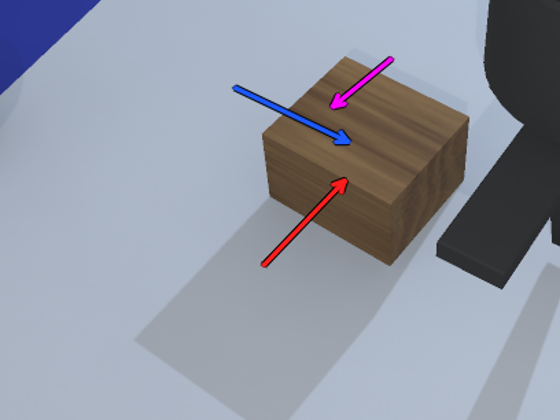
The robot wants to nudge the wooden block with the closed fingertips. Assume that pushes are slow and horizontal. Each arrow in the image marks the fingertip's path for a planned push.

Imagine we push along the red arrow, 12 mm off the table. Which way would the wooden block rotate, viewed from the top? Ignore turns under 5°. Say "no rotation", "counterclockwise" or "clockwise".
no rotation
